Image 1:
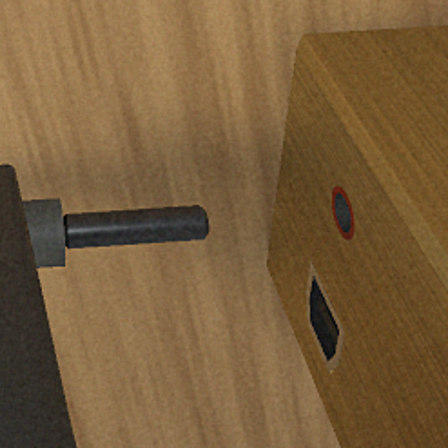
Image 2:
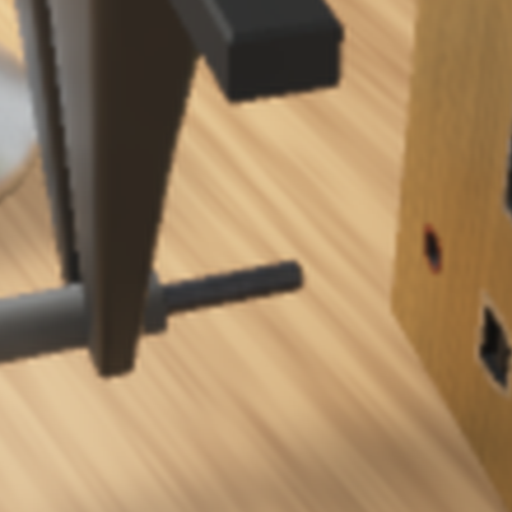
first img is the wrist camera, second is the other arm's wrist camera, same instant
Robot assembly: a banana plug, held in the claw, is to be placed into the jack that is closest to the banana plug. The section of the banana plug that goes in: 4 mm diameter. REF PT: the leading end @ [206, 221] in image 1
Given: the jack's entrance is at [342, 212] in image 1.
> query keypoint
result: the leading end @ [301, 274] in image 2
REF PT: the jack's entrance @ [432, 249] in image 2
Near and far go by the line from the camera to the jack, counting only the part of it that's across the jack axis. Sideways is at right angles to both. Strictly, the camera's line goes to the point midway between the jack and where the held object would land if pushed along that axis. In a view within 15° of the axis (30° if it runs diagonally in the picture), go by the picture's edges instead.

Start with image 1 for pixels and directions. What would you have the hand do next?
It's lined up and straight, so slide it straight in.
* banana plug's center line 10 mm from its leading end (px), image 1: [126, 227]
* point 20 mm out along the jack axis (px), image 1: [184, 223]
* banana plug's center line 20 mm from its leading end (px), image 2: [143, 304]
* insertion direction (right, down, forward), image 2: [0.95, -0.18, 0.26]
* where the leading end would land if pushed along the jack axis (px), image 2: [432, 249]
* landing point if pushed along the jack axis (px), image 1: [342, 212]
